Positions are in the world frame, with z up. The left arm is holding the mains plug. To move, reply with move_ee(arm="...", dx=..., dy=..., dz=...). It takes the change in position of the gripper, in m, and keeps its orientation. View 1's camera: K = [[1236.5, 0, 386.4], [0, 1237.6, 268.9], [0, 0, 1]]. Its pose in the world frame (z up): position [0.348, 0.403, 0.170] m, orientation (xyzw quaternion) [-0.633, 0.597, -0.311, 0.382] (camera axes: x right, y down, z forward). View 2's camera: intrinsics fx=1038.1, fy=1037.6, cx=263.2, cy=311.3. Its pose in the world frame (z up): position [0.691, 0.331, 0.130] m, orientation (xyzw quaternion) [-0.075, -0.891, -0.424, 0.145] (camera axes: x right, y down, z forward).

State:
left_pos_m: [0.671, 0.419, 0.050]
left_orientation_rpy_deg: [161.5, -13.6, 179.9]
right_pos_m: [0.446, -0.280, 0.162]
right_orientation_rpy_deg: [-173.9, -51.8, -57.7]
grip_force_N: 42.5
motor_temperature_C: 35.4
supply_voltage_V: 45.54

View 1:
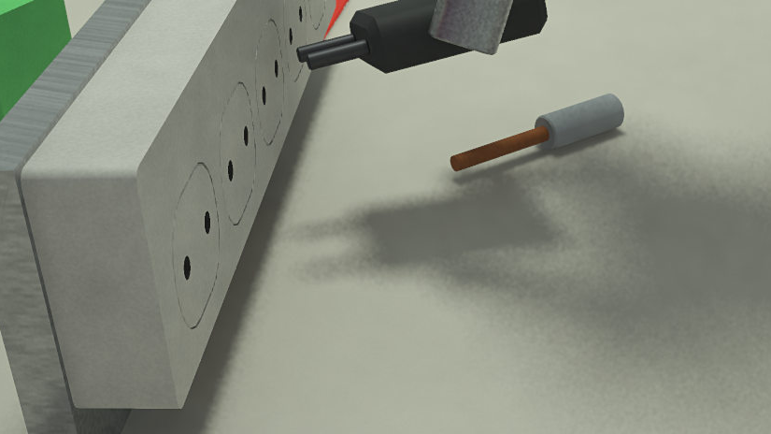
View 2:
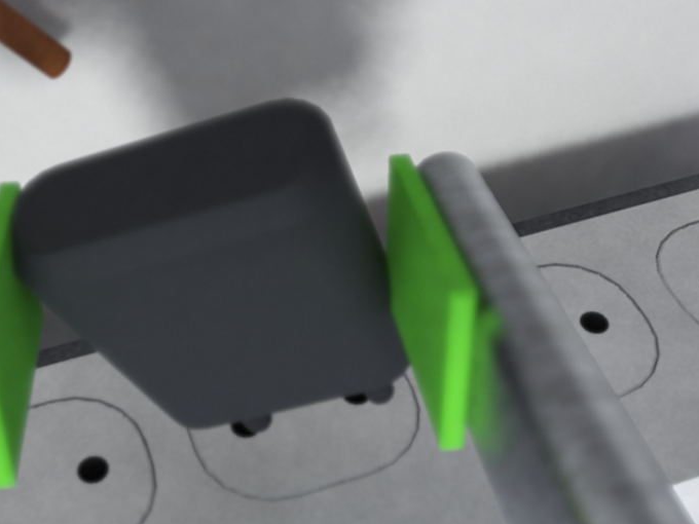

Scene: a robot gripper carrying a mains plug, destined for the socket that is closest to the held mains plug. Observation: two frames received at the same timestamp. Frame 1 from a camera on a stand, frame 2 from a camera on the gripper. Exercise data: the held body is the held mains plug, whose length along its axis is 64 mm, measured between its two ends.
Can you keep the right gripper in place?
move_ee(arm="right", dx=0.000, dy=0.000, dz=0.000)
